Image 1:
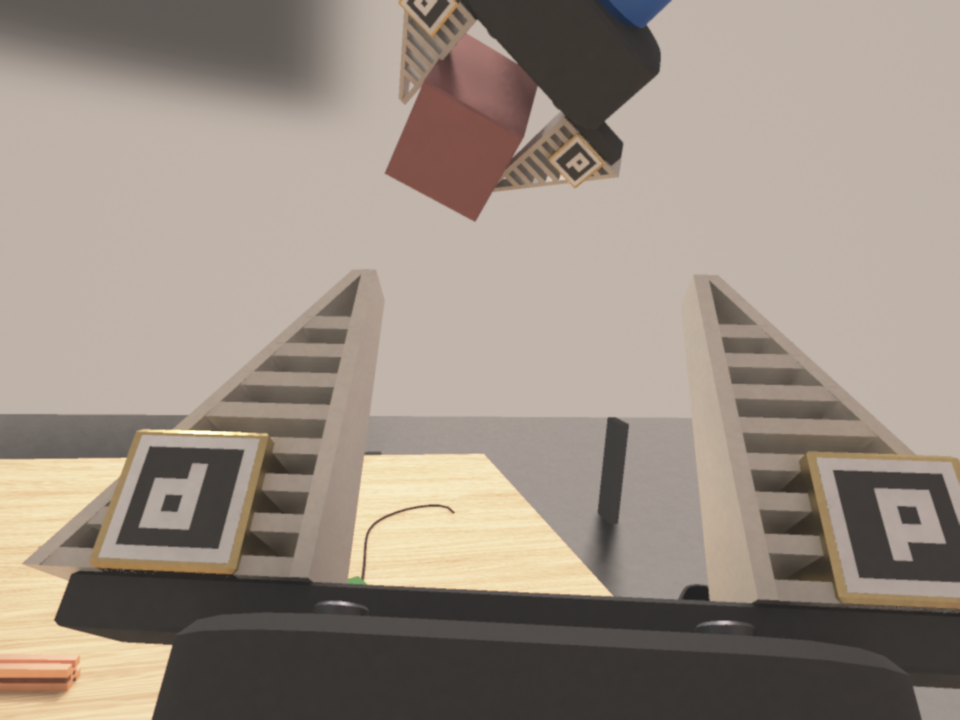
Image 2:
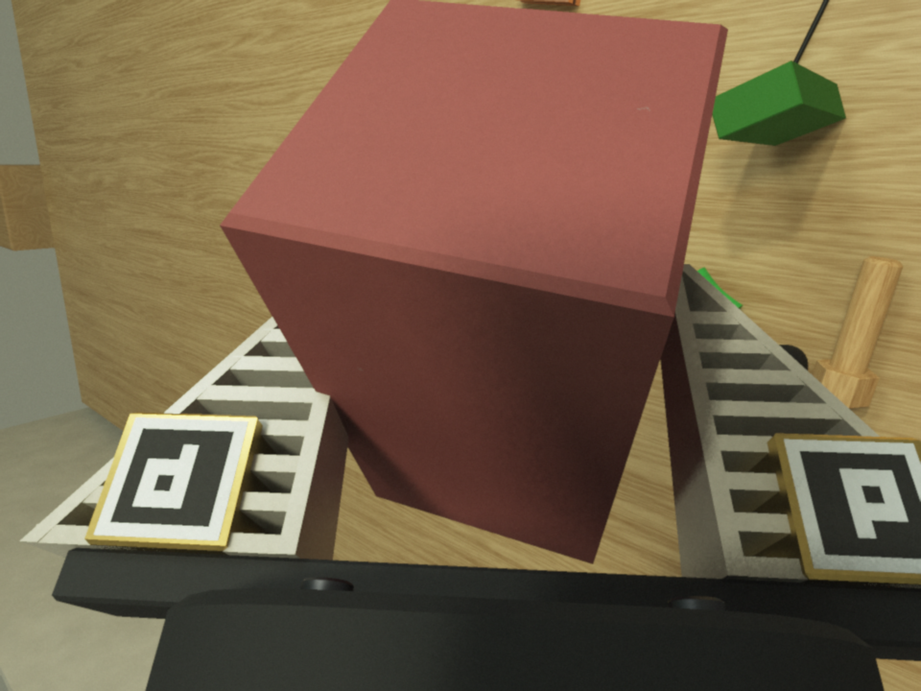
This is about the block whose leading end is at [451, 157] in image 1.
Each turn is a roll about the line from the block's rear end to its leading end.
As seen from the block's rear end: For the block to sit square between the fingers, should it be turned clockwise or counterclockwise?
Counterclockwise

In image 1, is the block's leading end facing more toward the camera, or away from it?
Toward

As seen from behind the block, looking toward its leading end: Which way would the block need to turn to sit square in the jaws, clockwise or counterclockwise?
Counterclockwise
